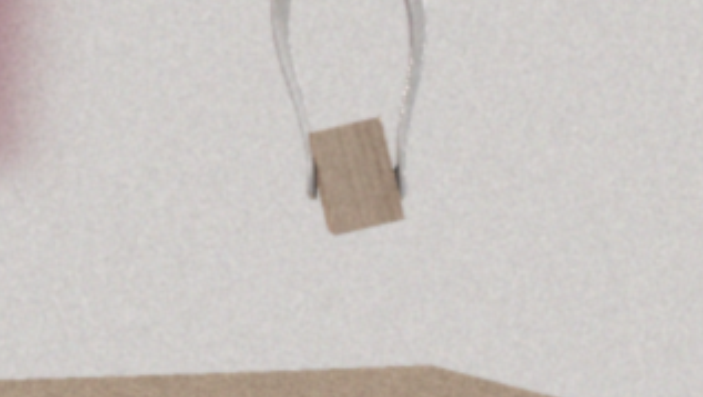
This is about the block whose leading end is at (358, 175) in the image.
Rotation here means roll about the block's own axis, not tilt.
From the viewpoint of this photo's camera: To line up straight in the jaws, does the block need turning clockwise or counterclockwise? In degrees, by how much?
clockwise, 14°
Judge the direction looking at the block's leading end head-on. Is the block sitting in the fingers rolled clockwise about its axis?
no
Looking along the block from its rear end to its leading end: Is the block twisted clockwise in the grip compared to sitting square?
yes
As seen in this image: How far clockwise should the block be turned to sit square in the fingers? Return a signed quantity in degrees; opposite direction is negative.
14
